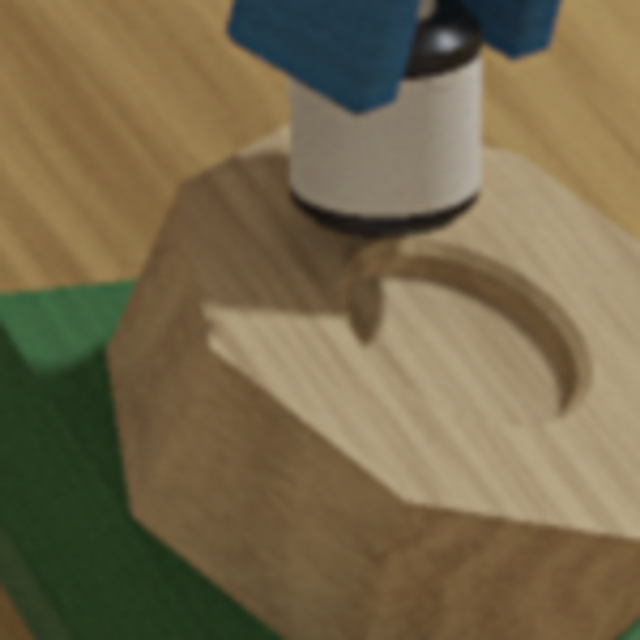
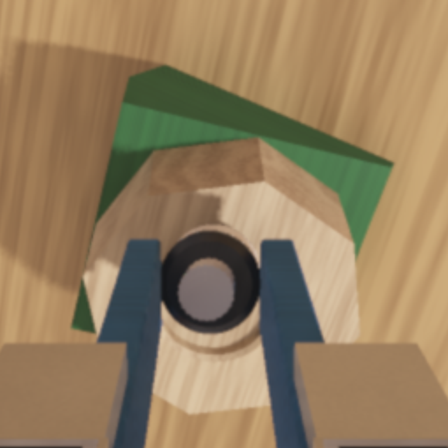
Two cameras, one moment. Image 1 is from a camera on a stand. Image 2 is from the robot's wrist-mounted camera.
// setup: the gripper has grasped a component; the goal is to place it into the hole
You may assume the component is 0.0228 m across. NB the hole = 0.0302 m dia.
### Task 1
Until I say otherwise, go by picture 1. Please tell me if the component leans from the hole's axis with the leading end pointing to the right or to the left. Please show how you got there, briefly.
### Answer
Leading end at (385, 209)
10 mm back along its center line: (385, 131)
If it were straight, that would be at (415, 146)
The difference has a component of 34.2 px to the left
At about 8.36 px/mm, that's 34.2 / 8.36 = 4.1 mm
Its tail end leans asin(4.1 / 10) = 24° that way, so its leading end points to the right
Answer: right

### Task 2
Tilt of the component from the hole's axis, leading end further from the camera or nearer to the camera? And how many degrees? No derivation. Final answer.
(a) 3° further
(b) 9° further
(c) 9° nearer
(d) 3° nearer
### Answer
c

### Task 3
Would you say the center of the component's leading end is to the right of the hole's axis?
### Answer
no

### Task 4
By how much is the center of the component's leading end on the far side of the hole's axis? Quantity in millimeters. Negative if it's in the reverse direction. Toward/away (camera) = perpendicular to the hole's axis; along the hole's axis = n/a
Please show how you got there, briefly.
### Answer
Picture 1: leading end at (385, 209), hole at (467, 330)
Picture 2: leading end at (214, 269), hole at (215, 312)
Let g be the gap along the axis, d the offset away from picture 1's camera, and s the offset to the right in picture 1
s ≈ -15.4 mm
In picture 1 it looks 8.4 mm out along the axis: 0.82 g + 0.57 d + 0.01 s = 8.4
In picture 2 it looks 0.0 mm across the axis (right is positive): 0.9 d + 0.43 s = 0.0
Solving: g = 5.3 mm, d = 7.4 mm
Answer: +7.4
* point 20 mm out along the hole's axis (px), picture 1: (532, 205)
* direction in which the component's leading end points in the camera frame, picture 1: [-0.02, 0.93, 0.37]
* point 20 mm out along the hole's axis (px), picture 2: (215, 361)
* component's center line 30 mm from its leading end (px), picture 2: (208, 287)
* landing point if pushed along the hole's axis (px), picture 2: (214, 257)
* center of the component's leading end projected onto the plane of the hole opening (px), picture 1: (369, 241)

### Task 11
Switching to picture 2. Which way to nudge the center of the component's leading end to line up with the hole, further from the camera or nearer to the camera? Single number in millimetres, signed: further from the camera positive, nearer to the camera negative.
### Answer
+17.1

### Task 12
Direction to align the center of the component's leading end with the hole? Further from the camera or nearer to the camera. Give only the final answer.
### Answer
further
